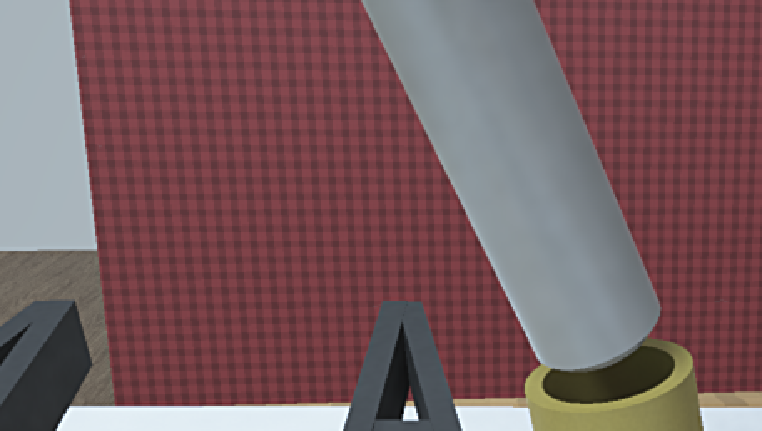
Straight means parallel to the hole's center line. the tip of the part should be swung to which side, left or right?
left
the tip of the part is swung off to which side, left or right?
right
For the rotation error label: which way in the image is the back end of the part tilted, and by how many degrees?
Left, 12.1°
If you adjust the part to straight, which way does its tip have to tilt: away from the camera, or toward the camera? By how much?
Toward the camera, 8.1 degrees
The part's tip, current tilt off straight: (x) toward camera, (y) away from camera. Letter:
y
